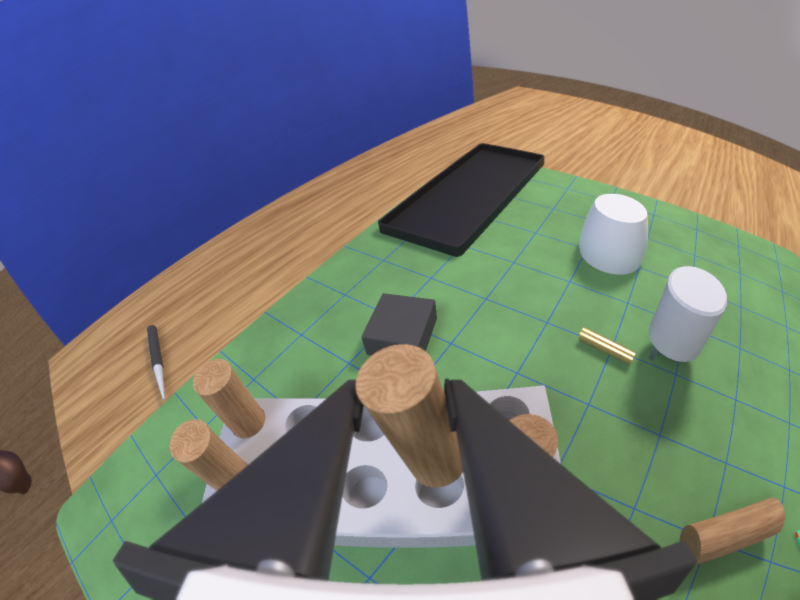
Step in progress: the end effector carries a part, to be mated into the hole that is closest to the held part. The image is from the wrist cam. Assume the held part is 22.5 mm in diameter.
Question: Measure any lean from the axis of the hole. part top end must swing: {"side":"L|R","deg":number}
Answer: {"side":"R","deg":8}

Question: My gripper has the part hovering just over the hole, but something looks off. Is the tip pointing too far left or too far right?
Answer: Too far right.

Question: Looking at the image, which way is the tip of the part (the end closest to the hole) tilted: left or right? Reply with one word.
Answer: right

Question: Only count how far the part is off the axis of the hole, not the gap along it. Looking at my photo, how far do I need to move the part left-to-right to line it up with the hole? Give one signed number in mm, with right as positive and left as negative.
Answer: -1.0 mm

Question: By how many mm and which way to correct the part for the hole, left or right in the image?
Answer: 1.0 mm left

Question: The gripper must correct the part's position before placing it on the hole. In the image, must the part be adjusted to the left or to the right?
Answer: To the left

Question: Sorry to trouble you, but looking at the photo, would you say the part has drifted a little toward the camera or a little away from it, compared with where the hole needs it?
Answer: toward

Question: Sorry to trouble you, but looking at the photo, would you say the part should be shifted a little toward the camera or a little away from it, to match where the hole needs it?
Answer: away

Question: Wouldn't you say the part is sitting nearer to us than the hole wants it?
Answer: Yes
